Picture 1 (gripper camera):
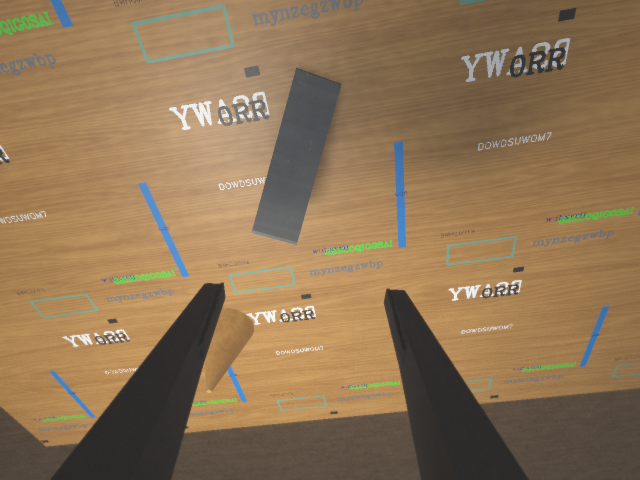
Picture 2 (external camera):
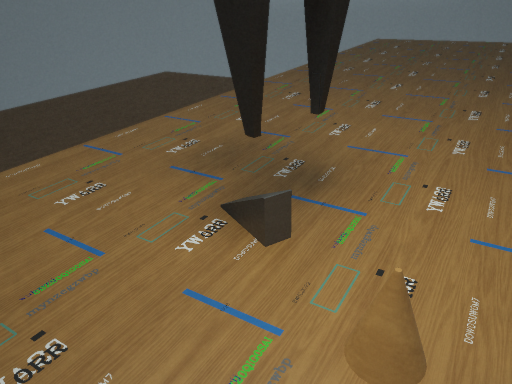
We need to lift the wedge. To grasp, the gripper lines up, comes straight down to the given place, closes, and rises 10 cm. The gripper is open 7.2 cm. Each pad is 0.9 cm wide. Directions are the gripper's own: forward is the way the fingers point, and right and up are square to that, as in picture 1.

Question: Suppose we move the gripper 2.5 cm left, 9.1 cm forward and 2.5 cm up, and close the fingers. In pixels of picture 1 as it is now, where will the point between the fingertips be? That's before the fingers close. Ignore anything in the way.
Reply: (271, 165)

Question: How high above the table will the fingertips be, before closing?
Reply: 1.0 cm

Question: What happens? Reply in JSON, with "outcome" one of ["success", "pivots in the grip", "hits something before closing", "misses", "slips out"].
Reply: {"outcome": "success"}
